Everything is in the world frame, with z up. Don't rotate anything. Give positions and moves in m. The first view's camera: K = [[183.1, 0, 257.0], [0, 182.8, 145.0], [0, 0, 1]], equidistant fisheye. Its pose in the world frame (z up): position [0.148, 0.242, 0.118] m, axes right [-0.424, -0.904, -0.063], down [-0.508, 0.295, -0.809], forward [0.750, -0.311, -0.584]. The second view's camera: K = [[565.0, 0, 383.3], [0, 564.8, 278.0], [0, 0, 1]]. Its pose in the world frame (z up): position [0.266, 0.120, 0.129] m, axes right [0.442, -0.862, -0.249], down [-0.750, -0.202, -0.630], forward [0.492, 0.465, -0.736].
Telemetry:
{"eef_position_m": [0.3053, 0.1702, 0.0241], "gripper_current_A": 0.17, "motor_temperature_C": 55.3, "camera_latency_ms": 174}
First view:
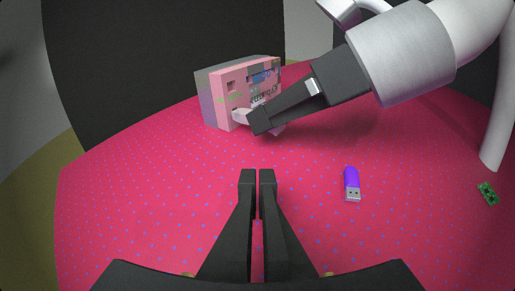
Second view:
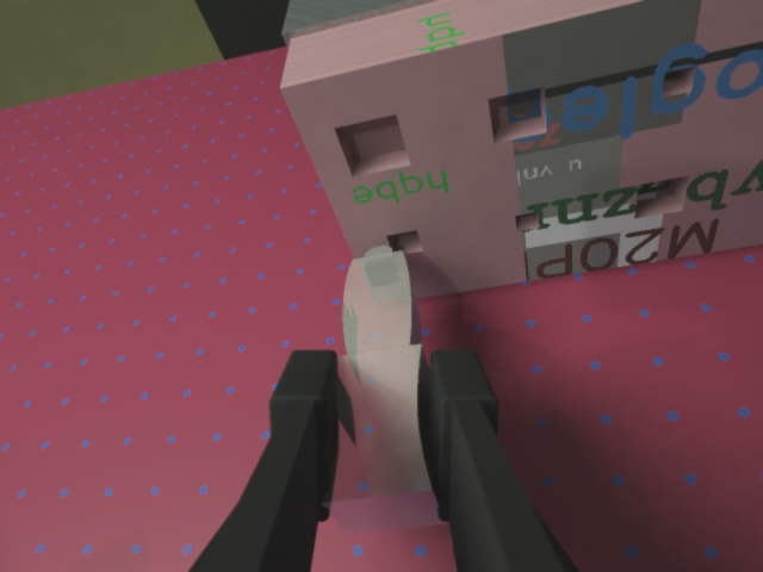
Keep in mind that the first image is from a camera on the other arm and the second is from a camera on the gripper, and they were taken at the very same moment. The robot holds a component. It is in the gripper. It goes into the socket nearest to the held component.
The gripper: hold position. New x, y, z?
[0.3053, 0.1702, 0.0241]

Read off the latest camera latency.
174 ms
